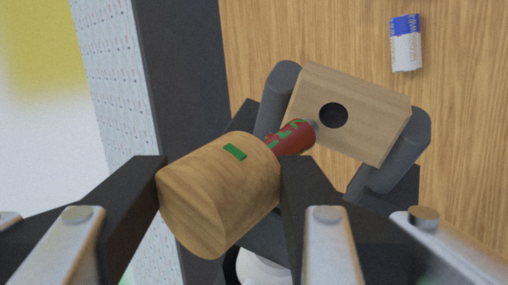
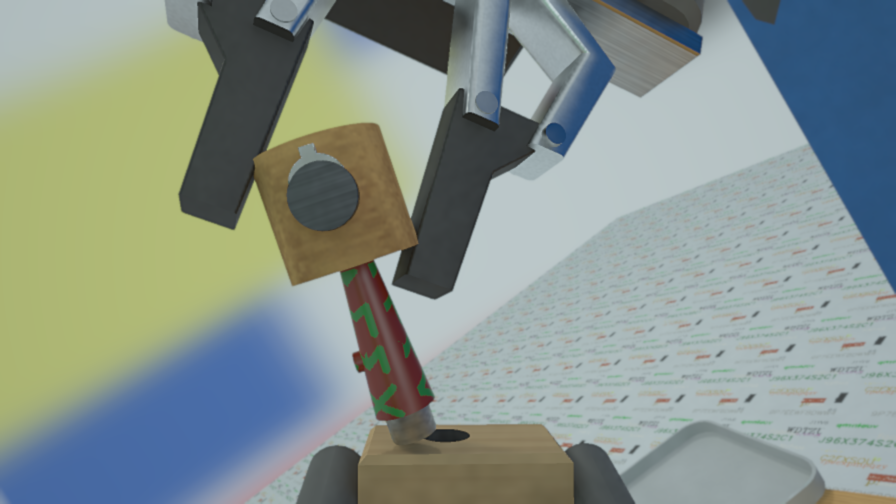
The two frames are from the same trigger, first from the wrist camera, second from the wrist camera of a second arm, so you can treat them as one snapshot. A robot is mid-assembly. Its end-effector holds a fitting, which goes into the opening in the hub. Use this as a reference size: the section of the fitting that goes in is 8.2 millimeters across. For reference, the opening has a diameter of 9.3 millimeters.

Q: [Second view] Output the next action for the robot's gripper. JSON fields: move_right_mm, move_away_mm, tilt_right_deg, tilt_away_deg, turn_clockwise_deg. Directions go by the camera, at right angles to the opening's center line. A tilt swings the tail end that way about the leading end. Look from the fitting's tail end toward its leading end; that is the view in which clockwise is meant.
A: {"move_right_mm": 5.5, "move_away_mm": 6.8, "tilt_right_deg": 19, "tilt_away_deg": 4, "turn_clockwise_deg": 0}
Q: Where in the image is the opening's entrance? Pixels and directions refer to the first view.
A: (333, 115)
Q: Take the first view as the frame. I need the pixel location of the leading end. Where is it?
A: (308, 128)
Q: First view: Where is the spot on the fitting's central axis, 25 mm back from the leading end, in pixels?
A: (263, 160)
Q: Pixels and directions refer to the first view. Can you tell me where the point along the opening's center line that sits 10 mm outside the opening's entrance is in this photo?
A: (329, 129)
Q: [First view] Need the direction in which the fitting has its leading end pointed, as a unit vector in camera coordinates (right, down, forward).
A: [0.62, -0.38, 0.69]
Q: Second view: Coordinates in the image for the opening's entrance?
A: (445, 435)
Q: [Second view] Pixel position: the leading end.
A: (415, 434)
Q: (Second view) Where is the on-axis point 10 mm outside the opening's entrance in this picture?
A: (445, 382)
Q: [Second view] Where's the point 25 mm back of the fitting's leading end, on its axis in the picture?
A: (369, 301)
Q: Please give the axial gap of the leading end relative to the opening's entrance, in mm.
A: 2.0
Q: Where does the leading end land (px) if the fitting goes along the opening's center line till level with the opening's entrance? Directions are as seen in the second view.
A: (415, 446)
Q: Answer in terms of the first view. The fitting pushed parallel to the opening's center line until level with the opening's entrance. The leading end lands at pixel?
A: (309, 126)
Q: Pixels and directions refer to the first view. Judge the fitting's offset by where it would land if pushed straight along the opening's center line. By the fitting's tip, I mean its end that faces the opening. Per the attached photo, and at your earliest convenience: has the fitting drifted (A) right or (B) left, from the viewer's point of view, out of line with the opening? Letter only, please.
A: B
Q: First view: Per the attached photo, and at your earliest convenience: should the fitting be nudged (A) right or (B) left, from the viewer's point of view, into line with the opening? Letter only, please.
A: A
